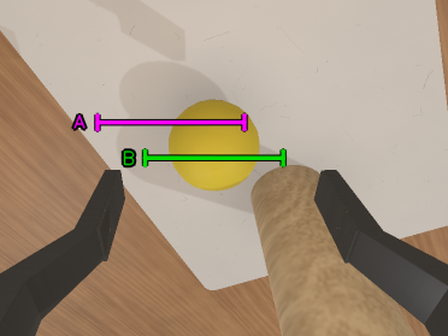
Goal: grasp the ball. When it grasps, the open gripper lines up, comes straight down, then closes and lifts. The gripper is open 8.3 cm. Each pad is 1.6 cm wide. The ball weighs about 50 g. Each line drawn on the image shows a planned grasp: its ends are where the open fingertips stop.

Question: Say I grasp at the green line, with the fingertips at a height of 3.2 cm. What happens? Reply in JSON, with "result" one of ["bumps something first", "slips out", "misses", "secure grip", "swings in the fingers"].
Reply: {"result": "secure grip"}
